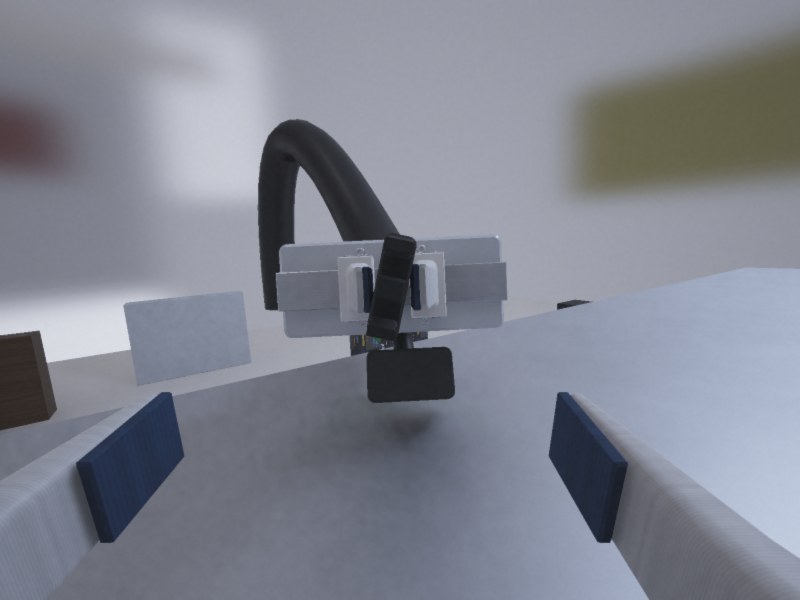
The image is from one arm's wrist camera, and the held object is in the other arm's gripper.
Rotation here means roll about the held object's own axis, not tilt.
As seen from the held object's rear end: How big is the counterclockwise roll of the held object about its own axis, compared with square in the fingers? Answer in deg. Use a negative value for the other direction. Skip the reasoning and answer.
+14
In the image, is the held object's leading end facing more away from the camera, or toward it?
toward
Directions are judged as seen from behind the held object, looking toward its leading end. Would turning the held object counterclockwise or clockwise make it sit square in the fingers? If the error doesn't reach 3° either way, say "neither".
clockwise
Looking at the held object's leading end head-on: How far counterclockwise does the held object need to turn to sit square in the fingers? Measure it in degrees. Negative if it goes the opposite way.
+14
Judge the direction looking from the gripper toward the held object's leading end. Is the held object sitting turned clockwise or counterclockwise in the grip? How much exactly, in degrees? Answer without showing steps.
counterclockwise, 14°
